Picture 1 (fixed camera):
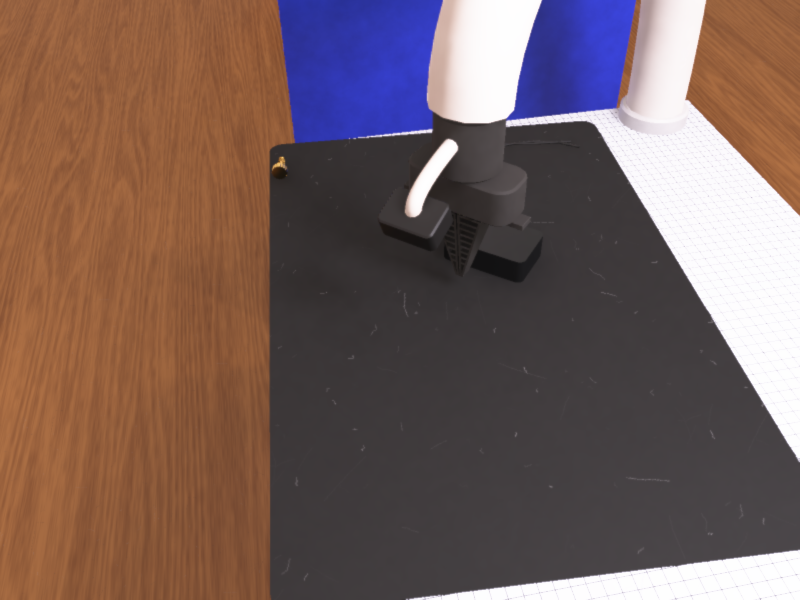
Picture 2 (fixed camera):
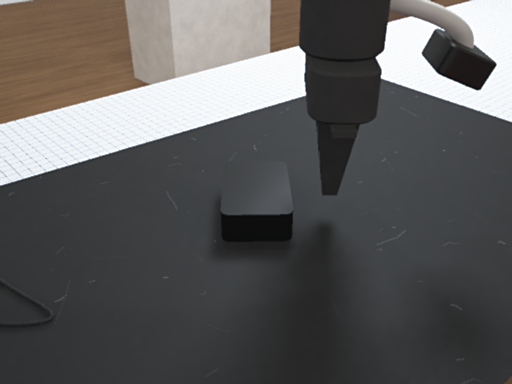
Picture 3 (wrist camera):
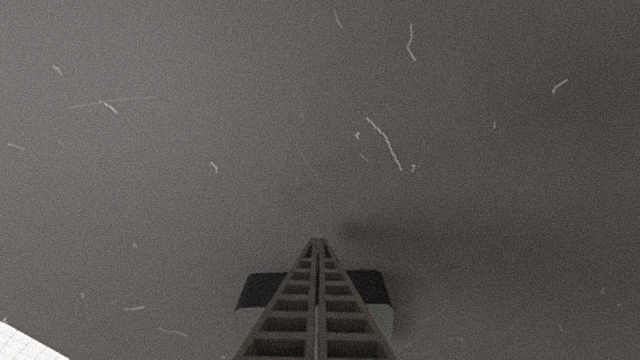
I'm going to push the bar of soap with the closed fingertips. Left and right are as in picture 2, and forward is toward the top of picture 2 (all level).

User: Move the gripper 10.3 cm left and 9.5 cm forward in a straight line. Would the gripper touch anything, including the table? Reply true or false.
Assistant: true
